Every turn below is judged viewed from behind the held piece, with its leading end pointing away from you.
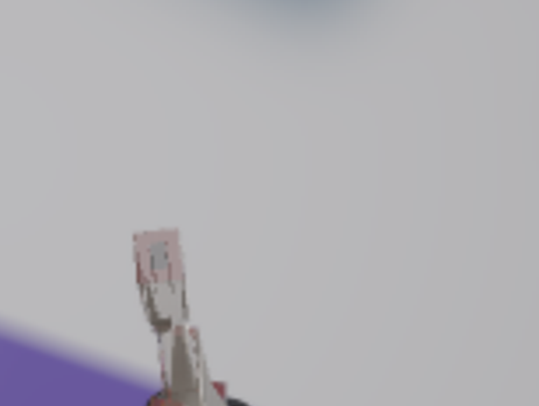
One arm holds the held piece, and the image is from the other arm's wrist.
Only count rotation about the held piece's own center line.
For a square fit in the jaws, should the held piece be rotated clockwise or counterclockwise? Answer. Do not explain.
Counterclockwise
